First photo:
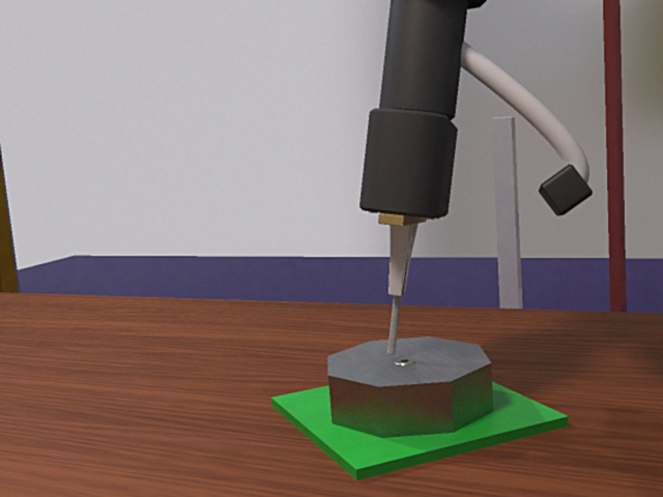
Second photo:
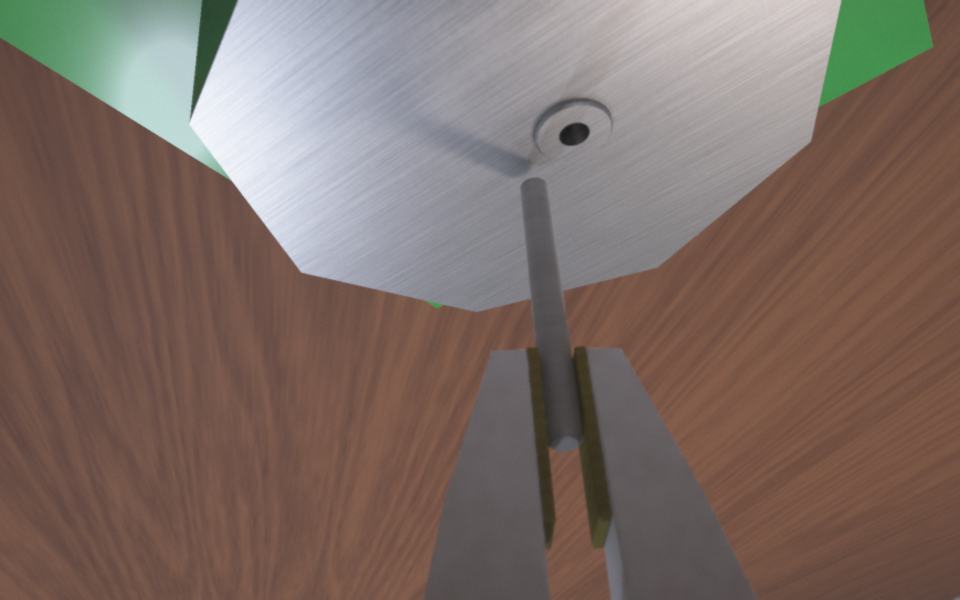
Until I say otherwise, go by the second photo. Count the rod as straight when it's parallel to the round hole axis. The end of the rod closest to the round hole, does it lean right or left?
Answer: It leans right.
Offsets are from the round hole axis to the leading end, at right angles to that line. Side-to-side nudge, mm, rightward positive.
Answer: 9.3 mm
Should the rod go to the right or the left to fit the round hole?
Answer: It should go to the right.
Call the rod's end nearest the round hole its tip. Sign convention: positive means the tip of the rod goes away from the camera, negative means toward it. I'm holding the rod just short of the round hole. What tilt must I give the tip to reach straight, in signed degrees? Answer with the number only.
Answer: -11
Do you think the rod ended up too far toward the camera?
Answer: No
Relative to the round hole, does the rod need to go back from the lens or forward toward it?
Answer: Forward toward the lens, 7.5 mm.
